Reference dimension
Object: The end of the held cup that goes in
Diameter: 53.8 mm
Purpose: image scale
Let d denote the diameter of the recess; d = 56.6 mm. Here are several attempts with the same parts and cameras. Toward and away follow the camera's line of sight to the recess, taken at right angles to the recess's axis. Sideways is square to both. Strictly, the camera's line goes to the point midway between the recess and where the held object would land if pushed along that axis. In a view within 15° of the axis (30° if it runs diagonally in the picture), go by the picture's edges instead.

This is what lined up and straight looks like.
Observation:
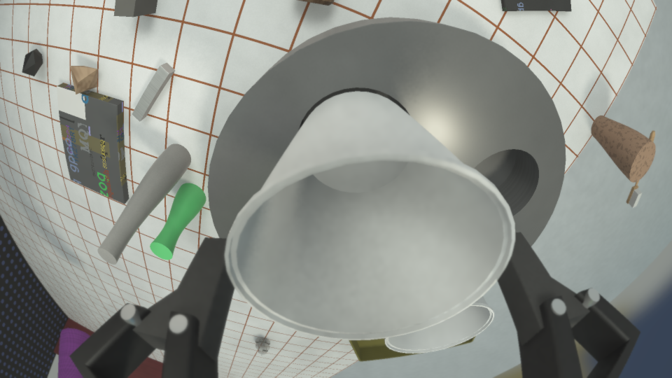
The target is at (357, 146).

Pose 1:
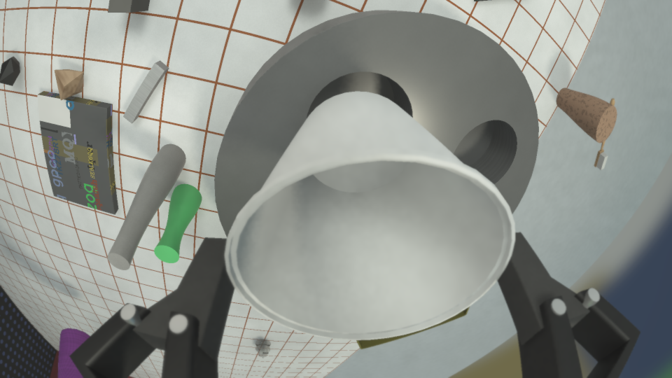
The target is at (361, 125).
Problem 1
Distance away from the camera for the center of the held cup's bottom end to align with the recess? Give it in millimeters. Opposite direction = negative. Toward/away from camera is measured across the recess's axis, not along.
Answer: -1

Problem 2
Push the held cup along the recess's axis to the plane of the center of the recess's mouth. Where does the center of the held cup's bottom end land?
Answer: (350, 132)

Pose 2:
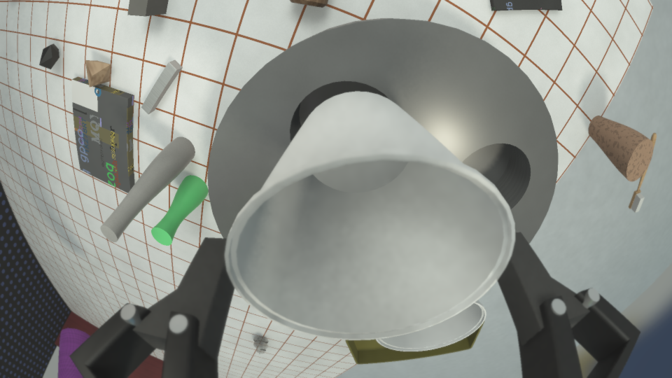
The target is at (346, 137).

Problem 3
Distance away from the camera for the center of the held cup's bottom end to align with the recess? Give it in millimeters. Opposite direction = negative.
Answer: -1

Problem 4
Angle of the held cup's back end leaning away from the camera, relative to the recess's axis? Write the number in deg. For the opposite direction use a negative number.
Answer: 2

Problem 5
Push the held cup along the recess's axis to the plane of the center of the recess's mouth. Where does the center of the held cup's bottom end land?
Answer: (357, 138)

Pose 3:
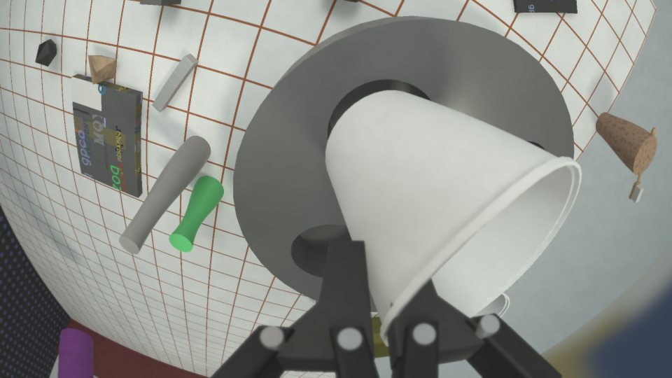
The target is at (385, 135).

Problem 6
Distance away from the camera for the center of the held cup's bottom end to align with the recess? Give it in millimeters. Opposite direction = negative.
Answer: 1

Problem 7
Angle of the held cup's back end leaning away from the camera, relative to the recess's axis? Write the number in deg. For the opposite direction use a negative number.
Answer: 11

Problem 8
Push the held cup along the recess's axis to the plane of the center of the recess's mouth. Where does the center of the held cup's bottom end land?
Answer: (378, 135)

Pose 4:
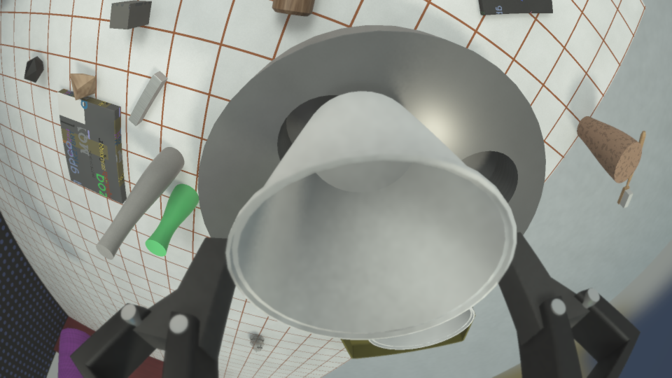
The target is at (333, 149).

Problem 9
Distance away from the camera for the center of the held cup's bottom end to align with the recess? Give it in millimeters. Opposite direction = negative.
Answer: 5

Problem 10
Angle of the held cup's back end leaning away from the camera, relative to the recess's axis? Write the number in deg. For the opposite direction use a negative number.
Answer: 0

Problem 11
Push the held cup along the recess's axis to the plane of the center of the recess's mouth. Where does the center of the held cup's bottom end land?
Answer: (360, 139)

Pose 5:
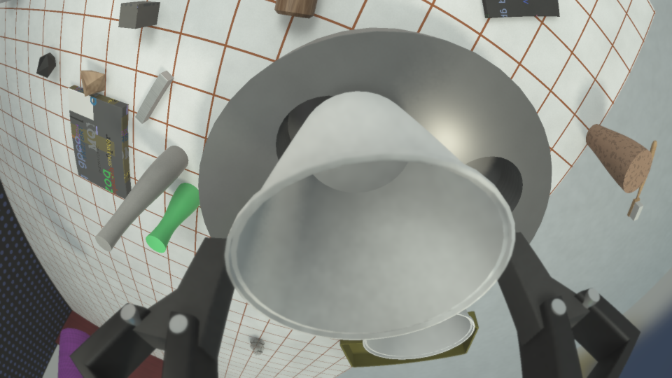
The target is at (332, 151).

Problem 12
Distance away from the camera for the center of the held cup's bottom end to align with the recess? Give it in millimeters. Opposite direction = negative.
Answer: 6

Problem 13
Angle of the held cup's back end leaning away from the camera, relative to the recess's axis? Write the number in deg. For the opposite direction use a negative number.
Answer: 2

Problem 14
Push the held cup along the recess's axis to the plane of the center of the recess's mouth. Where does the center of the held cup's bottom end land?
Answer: (357, 141)

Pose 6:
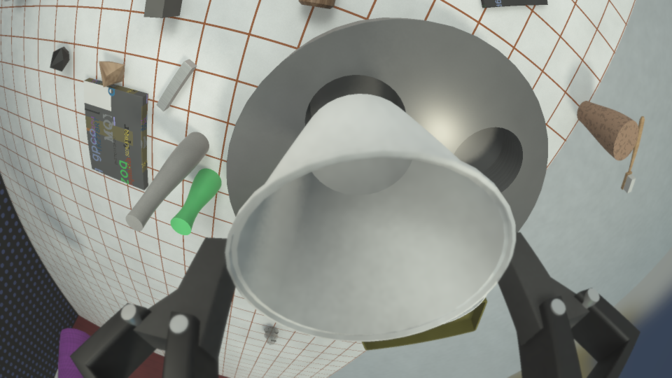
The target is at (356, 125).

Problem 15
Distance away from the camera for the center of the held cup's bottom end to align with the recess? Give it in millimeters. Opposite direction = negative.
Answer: -1

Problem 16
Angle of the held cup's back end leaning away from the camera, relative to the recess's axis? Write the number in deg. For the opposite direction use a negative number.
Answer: 0

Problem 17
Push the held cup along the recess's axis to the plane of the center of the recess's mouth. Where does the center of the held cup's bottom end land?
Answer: (357, 126)

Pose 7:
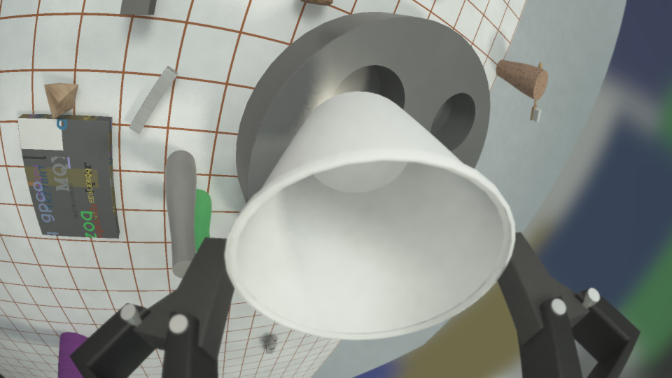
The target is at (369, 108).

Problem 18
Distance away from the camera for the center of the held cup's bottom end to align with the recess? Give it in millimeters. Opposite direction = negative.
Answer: 25

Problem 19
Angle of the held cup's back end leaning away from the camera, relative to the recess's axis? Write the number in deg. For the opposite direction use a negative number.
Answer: -22

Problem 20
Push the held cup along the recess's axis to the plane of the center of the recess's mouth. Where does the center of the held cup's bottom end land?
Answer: (321, 115)
